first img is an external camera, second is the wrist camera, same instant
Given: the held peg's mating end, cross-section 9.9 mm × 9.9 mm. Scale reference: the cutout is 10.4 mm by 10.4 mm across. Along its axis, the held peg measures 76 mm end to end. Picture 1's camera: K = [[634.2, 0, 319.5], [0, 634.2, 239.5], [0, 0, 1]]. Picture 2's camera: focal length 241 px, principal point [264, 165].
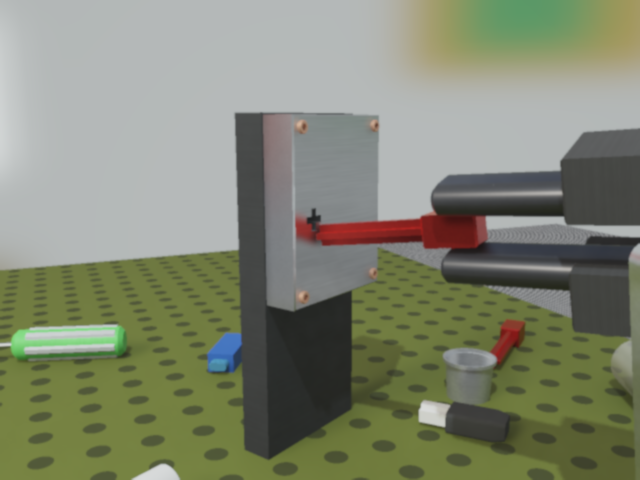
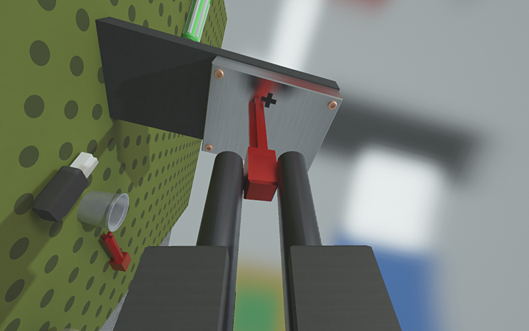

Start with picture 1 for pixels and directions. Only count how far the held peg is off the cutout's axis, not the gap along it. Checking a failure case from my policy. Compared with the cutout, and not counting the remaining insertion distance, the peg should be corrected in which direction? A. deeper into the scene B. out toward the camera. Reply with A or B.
B
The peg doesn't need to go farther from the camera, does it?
No, it doesn't.
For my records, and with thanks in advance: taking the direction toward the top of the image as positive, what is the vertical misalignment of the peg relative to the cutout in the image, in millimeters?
-7 mm
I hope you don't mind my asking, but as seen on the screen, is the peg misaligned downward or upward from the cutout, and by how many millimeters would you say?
Downward, 7 mm
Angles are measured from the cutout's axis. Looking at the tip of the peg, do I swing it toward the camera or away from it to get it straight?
Away
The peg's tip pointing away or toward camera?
toward
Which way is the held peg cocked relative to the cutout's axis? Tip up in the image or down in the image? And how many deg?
down, 9°
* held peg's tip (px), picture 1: [321, 235]
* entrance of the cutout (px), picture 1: [313, 219]
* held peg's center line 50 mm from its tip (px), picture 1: [422, 230]
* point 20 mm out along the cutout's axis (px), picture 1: [349, 223]
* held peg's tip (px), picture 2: [255, 104]
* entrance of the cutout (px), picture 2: [268, 100]
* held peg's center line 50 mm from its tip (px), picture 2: [258, 154]
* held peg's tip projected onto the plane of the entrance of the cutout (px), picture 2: [255, 103]
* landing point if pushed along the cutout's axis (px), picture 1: [320, 234]
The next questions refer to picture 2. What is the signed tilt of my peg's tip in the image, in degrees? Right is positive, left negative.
-7°
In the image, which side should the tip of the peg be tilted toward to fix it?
Right
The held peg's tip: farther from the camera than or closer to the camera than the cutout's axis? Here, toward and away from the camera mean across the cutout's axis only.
farther
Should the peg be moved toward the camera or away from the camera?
toward the camera
